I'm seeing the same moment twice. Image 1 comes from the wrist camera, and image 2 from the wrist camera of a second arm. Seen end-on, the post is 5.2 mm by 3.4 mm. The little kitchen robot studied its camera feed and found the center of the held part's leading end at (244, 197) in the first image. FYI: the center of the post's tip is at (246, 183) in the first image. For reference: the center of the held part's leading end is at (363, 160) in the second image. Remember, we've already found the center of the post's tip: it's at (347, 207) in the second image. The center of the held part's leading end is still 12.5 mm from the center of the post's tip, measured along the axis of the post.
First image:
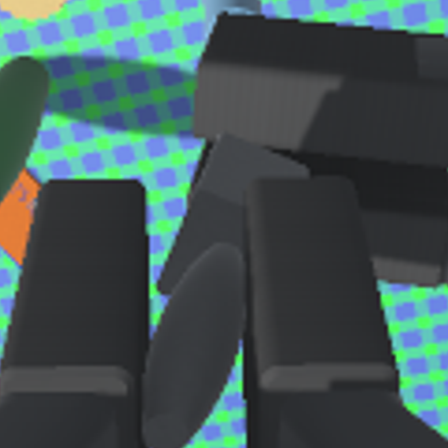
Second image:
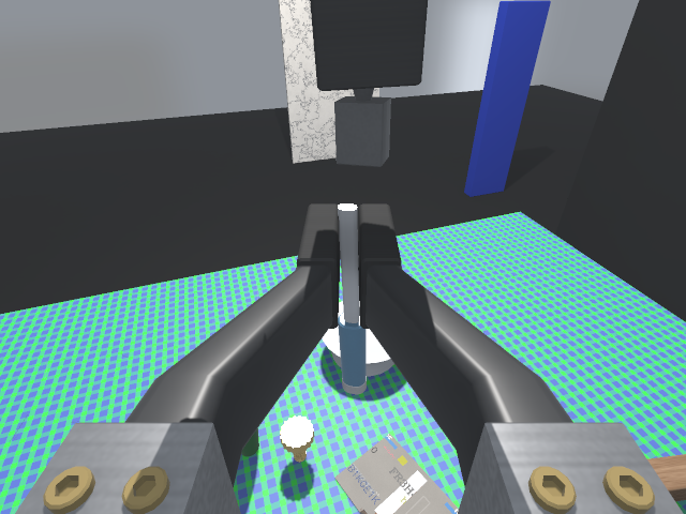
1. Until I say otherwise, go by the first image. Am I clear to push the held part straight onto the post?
Not yet. Swing the held part's tail end 9° right and 2° away from the camera, pivoting on its leading end. Turn it 4° counterclockwise, as seen from its tail end. Shift the held part 0.0044 m away from the camera. Then push it straight on.
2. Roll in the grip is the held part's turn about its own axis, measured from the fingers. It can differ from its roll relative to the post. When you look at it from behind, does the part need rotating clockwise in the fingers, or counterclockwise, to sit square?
counterclockwise
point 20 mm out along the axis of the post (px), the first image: (254, 275)
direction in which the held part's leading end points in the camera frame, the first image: [0.18, -0.50, 0.84]
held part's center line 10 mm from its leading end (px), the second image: (363, 117)
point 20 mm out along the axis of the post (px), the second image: (344, 132)
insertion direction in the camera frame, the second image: [0.03, 0.77, 0.64]
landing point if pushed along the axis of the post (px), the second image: (363, 204)
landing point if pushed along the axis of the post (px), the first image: (240, 145)
